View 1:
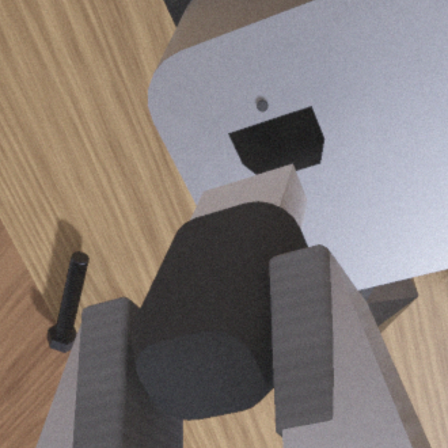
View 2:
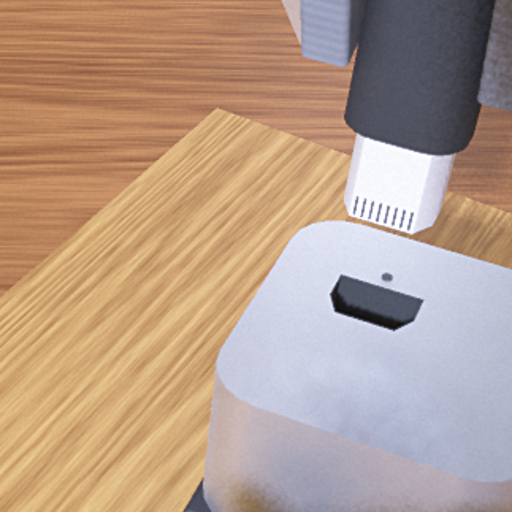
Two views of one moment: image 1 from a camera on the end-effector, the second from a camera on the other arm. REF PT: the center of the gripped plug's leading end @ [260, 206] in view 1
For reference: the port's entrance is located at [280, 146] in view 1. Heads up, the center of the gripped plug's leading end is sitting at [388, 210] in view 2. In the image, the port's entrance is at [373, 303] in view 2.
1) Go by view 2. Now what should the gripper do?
Tilt the gripped plug's tail end 5° towards the camera, pivoting on its tip. Move the gripped plug 0.8 mm right and 0.6 mm towards the camera. Then push it straight in.
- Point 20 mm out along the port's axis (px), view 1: [265, 210]
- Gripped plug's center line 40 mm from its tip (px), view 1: [206, 359]
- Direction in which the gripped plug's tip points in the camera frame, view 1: [0.20, -0.60, 0.77]
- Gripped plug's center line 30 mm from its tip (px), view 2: [429, 36]
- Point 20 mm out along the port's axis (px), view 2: [394, 209]
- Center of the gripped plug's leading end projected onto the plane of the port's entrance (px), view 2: [369, 301]
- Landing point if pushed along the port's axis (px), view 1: [275, 145]
